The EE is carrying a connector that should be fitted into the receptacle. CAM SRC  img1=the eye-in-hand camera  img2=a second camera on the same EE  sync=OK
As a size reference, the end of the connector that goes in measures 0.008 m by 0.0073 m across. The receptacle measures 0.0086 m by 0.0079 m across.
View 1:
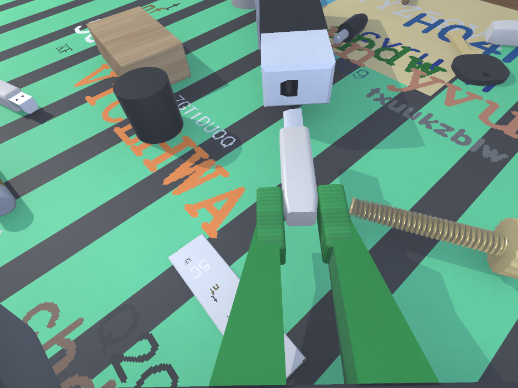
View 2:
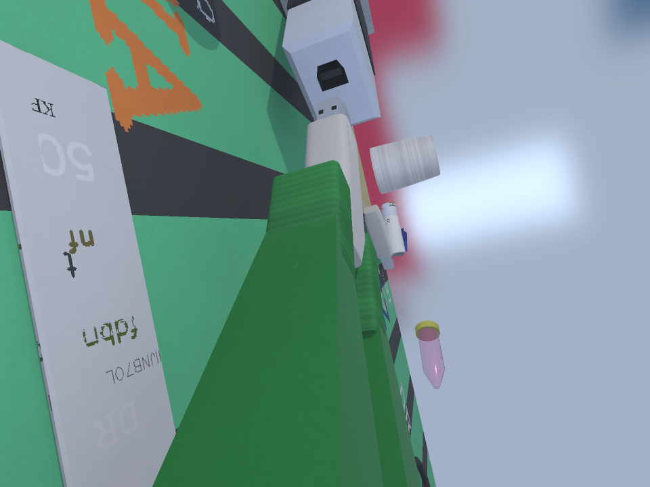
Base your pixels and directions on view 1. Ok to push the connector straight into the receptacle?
Yes. It's lined up and straight, so guide it straight in.
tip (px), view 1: (292, 116)
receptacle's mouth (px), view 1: (288, 88)
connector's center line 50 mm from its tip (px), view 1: (301, 218)
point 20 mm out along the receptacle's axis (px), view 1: (291, 117)
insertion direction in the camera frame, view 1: [-0.01, -0.81, 0.59]
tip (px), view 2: (331, 110)
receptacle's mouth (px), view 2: (331, 75)
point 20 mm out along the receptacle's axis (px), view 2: (331, 111)
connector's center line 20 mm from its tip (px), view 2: (332, 155)
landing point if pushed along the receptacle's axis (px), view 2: (331, 75)
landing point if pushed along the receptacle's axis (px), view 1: (289, 88)
